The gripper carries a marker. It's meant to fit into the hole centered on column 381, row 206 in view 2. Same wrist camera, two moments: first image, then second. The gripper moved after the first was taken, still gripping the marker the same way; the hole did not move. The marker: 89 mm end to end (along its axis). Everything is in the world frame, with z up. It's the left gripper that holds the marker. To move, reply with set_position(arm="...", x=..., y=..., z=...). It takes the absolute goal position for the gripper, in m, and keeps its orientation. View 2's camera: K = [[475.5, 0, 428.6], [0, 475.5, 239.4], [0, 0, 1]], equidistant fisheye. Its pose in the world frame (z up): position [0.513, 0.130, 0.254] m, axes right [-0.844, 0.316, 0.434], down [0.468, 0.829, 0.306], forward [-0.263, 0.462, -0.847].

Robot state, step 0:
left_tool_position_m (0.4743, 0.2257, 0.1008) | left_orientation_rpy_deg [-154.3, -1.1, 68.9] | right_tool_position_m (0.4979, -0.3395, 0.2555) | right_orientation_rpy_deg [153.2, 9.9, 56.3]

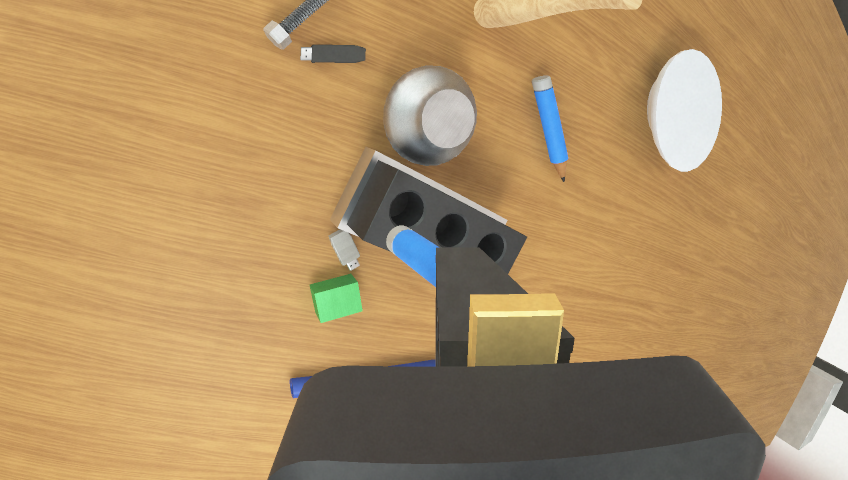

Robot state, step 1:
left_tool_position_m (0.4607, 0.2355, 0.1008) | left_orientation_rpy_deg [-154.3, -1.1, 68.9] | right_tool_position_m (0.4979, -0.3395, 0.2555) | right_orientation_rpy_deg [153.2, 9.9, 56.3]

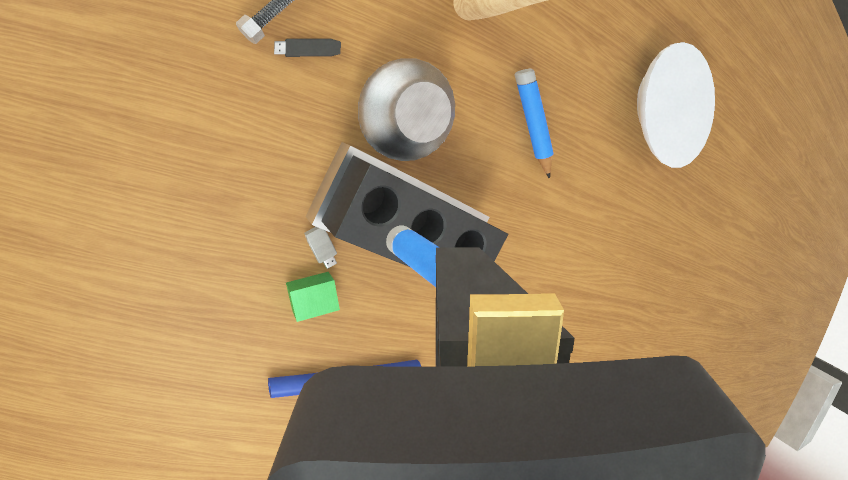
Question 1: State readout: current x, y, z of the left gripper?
(0.4607, 0.2355, 0.1008)
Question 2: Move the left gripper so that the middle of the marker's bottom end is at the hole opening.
set_position(arm="left", x=0.4554, y=0.2274, z=0.0700)
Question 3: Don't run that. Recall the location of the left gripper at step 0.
(0.4743, 0.2257, 0.1008)
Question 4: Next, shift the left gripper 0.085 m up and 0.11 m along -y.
set_position(arm="left", x=0.4607, y=0.1255, z=0.1858)
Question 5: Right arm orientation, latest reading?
[153.2, 9.9, 56.3]
